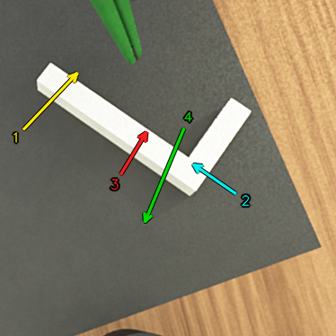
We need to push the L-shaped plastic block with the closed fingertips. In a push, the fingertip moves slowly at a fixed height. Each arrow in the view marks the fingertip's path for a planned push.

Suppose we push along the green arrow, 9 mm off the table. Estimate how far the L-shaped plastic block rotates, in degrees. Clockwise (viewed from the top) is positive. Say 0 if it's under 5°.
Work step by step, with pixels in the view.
The push goes from (183, 129) to (145, 221).
In the view, it goes mostly down.
The center of mass is at (147, 131).
The push's line passes right of the center of mass.
Pushing down, right of the center of mass, turns it clockwise.
Answer: 33
